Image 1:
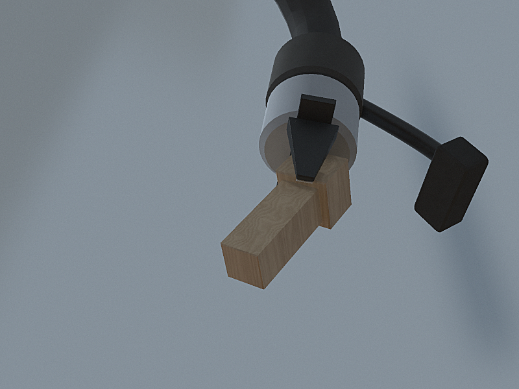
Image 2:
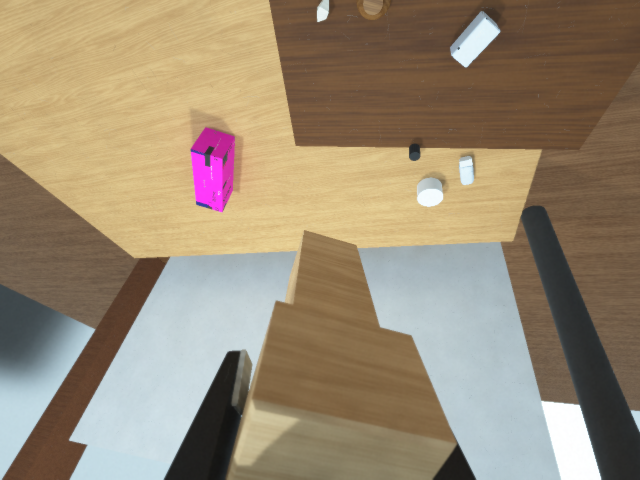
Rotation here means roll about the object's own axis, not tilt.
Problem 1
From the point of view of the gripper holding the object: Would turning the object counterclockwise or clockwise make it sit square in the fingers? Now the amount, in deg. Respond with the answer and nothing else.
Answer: counterclockwise, 17°

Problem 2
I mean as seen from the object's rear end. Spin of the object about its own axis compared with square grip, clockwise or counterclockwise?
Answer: clockwise

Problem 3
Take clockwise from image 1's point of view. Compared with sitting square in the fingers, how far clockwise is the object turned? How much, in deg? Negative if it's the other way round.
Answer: -17

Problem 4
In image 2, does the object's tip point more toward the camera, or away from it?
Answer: away

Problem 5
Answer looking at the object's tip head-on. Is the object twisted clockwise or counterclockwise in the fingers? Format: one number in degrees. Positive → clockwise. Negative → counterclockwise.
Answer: -17
